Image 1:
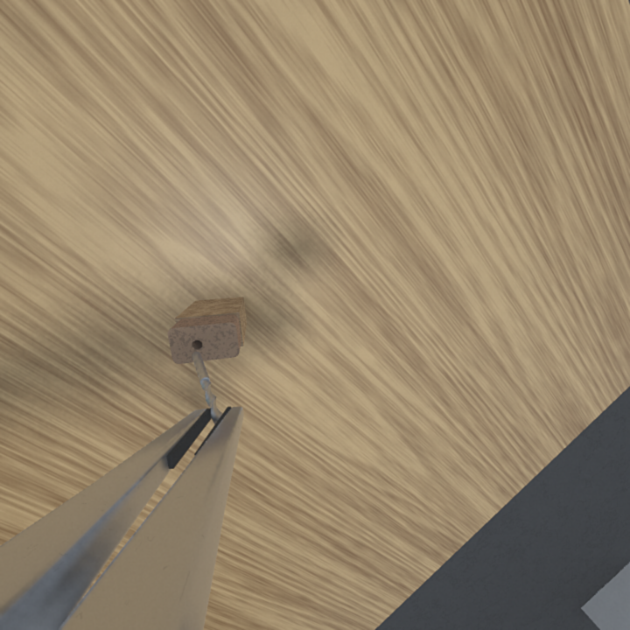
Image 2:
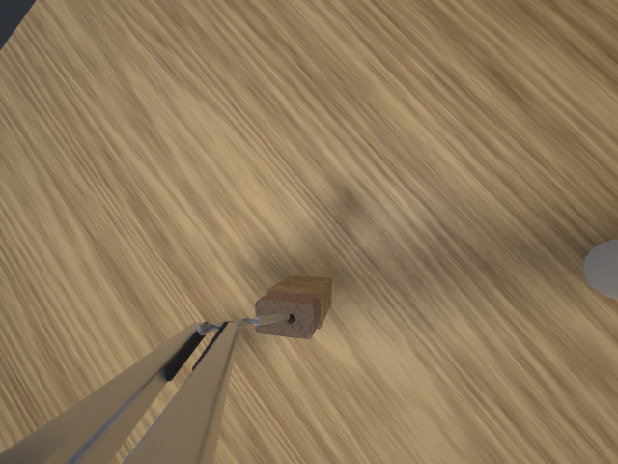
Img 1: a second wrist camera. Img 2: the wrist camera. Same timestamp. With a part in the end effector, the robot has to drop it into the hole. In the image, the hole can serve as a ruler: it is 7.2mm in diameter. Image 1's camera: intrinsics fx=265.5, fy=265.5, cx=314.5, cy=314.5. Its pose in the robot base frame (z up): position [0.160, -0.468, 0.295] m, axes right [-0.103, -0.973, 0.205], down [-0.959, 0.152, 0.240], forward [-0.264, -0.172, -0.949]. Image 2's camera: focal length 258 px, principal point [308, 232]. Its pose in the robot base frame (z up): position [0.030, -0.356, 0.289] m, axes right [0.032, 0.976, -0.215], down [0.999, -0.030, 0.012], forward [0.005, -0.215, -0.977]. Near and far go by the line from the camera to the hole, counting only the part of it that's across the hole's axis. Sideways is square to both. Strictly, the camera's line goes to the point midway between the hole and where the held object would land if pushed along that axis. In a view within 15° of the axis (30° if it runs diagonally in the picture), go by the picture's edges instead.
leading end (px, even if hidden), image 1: [196, 354]
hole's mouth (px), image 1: [197, 344]
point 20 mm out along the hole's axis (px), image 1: [190, 355]
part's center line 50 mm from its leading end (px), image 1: [211, 398]
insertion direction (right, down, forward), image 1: [-0.21, -0.24, 0.95]
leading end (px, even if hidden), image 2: [286, 316]
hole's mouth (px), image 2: [290, 318]
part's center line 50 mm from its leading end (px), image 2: [236, 324]
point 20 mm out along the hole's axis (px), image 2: [281, 328]
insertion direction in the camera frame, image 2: [0.21, -0.01, 0.98]
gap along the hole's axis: 7.9 mm
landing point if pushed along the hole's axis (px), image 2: [290, 312]
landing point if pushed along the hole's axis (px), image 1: [198, 350]

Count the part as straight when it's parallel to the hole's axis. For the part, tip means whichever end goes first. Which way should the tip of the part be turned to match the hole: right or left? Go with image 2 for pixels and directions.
Left

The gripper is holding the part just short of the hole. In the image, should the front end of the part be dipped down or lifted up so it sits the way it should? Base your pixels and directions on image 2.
up

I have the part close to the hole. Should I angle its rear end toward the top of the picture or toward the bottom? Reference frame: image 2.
Bottom

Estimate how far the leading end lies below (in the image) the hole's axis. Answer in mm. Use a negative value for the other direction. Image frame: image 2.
-4.5
